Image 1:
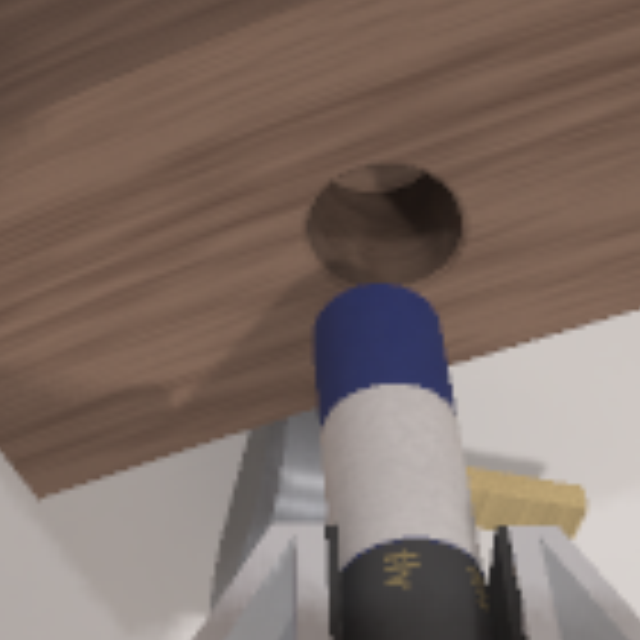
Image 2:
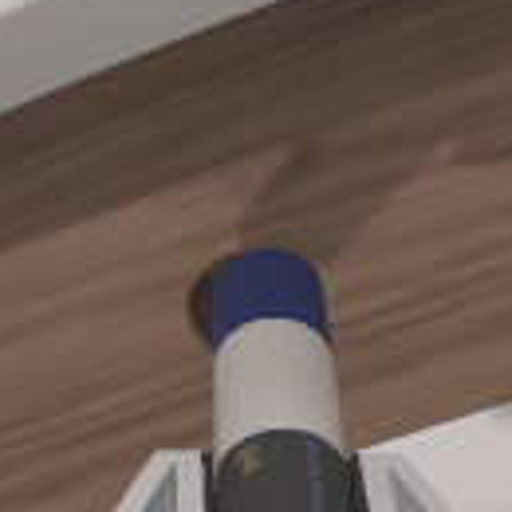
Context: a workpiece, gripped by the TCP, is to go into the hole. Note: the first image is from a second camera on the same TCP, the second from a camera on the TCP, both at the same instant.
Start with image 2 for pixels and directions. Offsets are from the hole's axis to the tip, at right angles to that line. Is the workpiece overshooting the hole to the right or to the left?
right
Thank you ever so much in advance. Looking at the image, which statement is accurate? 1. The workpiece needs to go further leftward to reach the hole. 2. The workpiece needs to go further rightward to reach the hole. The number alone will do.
1
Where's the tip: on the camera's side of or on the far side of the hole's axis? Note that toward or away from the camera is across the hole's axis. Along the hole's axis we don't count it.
Camera's side
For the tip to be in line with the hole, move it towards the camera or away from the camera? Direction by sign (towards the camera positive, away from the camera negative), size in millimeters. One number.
-5
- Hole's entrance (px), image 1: (385, 231)
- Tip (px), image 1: (376, 331)
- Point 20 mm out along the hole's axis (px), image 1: (401, 390)
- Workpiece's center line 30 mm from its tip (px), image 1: (411, 610)
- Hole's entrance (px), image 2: (252, 307)
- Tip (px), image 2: (268, 293)
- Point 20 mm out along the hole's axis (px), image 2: (266, 426)
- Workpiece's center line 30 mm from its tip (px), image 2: (282, 497)
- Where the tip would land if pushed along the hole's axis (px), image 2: (263, 260)
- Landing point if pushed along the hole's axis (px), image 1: (372, 284)
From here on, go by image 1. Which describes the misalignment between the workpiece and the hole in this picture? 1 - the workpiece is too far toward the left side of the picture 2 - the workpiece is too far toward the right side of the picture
1
